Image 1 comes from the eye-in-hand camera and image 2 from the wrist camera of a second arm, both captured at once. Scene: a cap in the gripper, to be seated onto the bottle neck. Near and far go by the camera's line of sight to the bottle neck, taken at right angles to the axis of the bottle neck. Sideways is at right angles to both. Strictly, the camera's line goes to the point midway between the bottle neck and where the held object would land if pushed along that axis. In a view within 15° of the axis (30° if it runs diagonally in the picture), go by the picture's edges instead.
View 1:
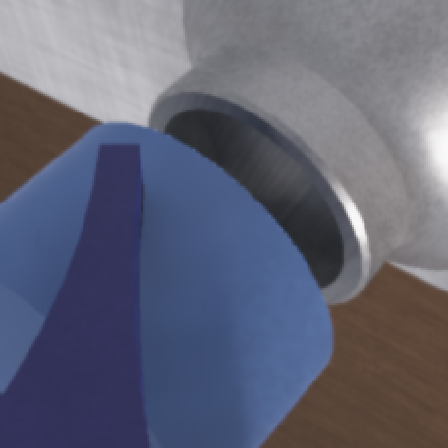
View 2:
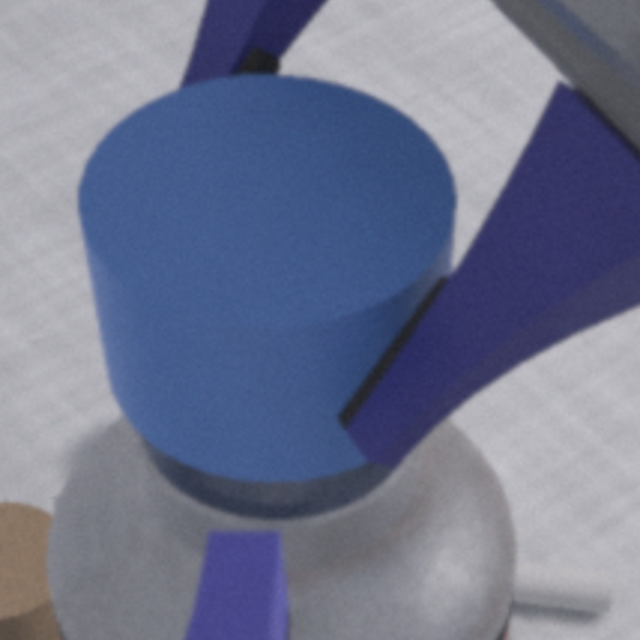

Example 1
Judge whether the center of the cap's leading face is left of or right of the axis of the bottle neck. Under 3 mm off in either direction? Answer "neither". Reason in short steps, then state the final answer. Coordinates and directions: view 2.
Leading end at (277,353), bottle neck at (278,412)
Gap along the axis ≈ 11.3 mm
Pushed straight on, it lands at (279,411)
Its miss has a component of 1.6 px right
Scale that way ≈ 7.22 px/mm
Offset = 1.6 / 7.22 = 0.2 mm
=> neither
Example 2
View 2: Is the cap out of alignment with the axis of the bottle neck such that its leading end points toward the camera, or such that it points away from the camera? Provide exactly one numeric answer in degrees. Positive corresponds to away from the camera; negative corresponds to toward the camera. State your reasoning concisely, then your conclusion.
Leading end at (277,353)
20 mm back along its center line: (271,237)
If it were straight, that would be at (271,237)
The difference has a component of 0.4 px toward the camera
At about 5.56 px/mm, that's 0.4 / 5.56 = 0.1 mm
Its rear end leans asin(0.1 / 20) = 0° that way
=> 0
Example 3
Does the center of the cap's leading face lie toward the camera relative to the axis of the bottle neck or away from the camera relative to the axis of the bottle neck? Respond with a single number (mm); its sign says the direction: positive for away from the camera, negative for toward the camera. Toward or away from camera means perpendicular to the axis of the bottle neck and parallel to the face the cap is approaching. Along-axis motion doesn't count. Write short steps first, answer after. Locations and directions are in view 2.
View 2: leading end at (277,353), bottle neck at (278,412)
View 1: leading end at (198,254), bottle neck at (248,202)
Let g be the gap along the axis, d the offset away from view 2's camera, and s the offset to the right in view 2
s ≈ 0.2 mm
In view 2 it looks 7.8 mm out along the axis: 0.68 g + 0.74 d = 7.8
In view 1 it looks 9.8 mm out along the axis: 0.87 g - 0.49 d = 9.8
Solving: g = 11.3 mm, d = 0.1 mm
=> 0.1
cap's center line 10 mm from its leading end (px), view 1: (149,303)
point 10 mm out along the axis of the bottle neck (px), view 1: (203,247)
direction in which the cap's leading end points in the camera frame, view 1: [0.63, -0.58, 0.51]
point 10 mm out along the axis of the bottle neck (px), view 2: (276,361)
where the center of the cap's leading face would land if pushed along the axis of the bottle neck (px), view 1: (250,203)
